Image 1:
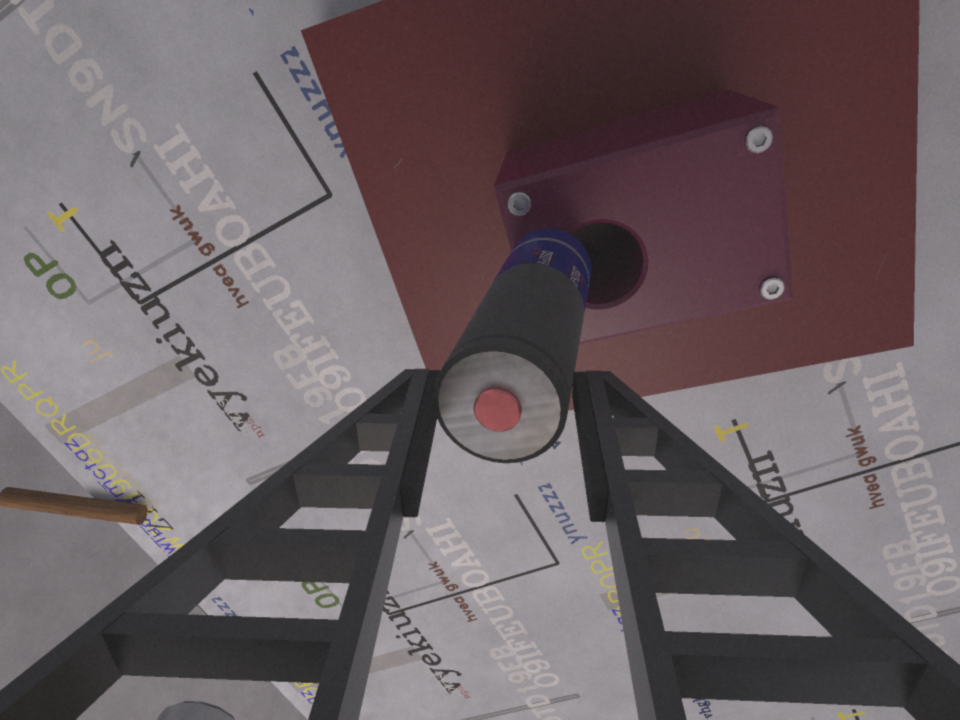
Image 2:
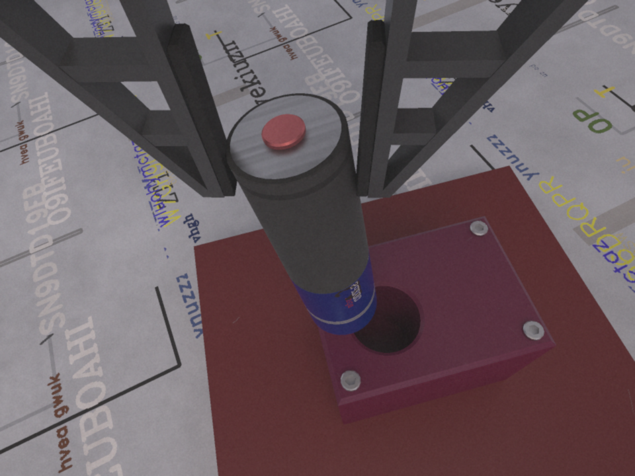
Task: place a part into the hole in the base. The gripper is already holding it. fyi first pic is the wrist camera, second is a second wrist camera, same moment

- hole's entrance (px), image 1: [599, 265]
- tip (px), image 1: [548, 269]
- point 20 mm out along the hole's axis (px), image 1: [605, 294]
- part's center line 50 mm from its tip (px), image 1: [518, 352]
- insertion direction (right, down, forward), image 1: [0.11, -0.47, 0.88]
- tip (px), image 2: [342, 302]
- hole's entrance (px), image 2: [385, 316]
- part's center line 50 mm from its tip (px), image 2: [309, 205]
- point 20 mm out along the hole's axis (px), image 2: [389, 292]
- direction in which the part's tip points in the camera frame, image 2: [0.19, 0.52, 0.83]
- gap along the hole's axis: 8.4 mm
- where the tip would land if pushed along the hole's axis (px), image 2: [343, 311]
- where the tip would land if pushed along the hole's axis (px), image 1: [549, 258]

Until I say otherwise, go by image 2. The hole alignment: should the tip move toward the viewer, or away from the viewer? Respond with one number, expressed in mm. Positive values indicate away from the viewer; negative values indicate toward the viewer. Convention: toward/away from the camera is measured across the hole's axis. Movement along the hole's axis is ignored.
-0.9

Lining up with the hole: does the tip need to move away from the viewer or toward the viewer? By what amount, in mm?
toward, 0.9 mm

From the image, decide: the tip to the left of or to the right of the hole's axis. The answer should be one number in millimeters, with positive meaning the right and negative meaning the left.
-13.4

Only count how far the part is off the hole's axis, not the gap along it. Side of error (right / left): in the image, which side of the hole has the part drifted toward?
Left

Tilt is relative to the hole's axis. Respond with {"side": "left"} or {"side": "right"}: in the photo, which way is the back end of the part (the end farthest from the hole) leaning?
{"side": "left"}

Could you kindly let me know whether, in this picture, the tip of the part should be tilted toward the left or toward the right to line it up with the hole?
The tip should be tilted toward the left.

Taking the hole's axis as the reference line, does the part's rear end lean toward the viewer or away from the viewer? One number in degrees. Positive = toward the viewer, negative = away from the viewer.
-1

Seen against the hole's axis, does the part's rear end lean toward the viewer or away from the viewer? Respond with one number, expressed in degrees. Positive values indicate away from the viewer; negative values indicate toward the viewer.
1

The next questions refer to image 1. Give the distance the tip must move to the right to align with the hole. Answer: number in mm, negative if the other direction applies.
12.9

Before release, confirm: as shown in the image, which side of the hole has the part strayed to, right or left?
Left
